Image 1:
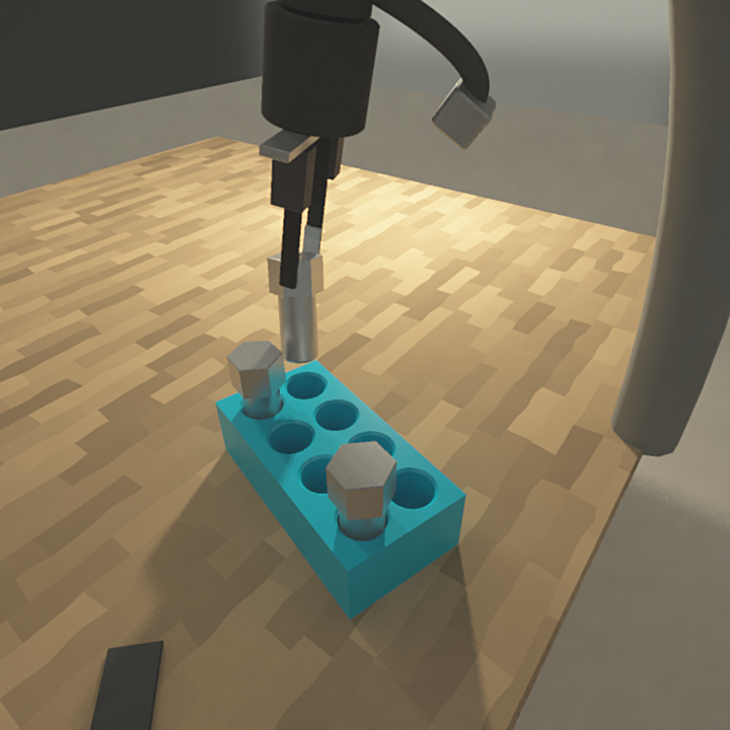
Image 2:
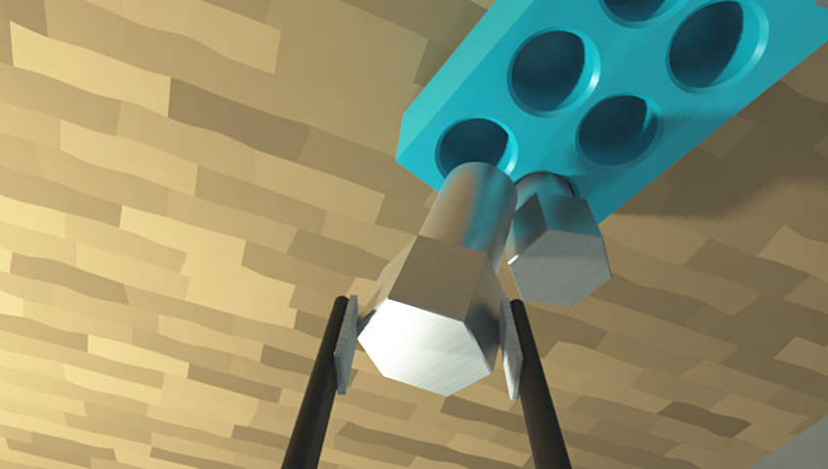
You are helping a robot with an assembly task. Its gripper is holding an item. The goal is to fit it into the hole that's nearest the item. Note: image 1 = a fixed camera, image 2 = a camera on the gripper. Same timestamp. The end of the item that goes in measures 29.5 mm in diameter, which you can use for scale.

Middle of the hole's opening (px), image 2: [476, 154]
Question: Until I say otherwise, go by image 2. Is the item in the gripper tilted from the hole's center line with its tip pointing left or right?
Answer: Right
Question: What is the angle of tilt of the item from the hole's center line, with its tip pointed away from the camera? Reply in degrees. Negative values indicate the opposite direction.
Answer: -1
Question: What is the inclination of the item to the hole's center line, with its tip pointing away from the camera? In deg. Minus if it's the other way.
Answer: -1
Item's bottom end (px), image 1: [300, 357]
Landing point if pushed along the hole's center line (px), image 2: [476, 159]
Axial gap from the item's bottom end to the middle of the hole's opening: 2.79 cm
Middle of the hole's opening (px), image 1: [305, 385]
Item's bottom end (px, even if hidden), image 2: [480, 192]
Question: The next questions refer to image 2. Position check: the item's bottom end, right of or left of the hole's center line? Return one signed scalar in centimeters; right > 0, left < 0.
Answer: +0.01
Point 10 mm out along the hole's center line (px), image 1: [304, 375]
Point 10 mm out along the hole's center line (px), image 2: [477, 165]
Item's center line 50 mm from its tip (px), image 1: [297, 296]
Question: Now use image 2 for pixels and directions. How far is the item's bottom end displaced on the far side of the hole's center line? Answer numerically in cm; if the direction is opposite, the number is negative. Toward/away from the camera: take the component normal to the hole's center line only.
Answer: +0.24
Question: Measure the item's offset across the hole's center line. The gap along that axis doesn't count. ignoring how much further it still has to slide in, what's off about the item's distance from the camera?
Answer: it's too far
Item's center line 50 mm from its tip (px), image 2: [448, 277]
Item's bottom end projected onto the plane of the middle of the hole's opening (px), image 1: [302, 385]
